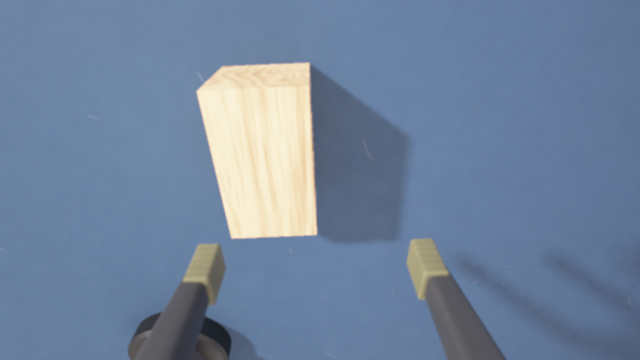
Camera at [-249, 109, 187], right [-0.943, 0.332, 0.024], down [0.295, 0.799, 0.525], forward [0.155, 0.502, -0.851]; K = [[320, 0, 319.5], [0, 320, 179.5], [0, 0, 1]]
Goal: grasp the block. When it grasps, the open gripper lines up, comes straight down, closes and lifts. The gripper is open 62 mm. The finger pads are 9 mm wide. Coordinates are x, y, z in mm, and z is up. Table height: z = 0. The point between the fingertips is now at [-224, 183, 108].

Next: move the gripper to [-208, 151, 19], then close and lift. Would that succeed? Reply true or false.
true
